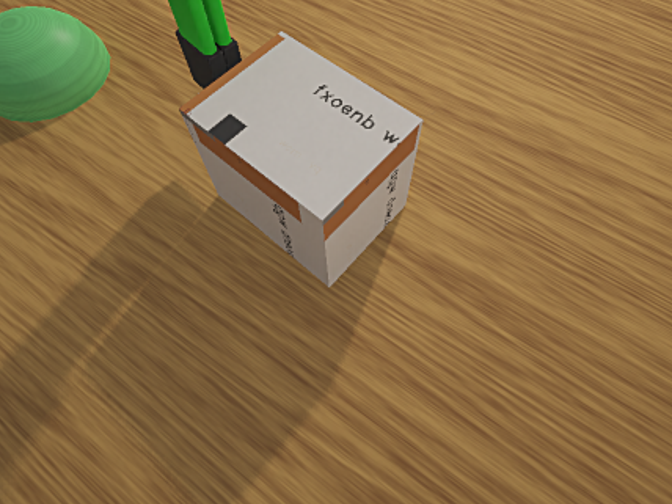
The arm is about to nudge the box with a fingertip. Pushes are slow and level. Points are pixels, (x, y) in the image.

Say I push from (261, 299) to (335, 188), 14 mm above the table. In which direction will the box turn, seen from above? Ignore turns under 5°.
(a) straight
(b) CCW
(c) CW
b
